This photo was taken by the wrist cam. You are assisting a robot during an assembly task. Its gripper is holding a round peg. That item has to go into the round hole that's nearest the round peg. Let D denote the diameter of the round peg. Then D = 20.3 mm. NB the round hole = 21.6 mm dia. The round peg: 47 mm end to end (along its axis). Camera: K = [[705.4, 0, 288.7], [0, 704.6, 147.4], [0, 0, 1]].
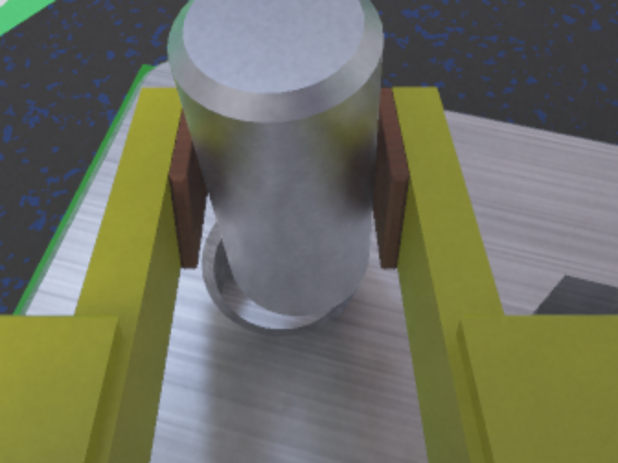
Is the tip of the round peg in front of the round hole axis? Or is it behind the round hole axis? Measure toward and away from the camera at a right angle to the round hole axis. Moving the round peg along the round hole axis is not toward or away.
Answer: In front
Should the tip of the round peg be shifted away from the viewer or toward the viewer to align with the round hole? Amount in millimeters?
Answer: 3 mm away
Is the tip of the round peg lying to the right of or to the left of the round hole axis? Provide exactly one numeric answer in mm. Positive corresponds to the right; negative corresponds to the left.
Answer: 3
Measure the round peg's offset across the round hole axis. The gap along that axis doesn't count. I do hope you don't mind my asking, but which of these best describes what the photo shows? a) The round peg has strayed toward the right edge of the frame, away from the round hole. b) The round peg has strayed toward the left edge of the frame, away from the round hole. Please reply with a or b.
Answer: a
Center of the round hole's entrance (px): [281, 258]
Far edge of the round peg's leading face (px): [299, 205]
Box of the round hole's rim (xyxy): [212, 199, 350, 324]
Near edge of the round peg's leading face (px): [299, 308]
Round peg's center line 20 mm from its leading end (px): [291, 181]
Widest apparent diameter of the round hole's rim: 138 px
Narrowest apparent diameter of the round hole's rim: 125 px
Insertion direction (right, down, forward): [0.00, 0.57, 0.82]
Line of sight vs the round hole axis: 26 degrees
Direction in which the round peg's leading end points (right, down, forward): [0.06, 0.58, 0.81]
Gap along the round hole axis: 6 mm
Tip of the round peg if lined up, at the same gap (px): [281, 239]
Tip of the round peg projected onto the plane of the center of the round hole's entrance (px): [299, 273]
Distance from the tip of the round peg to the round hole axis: 4 mm
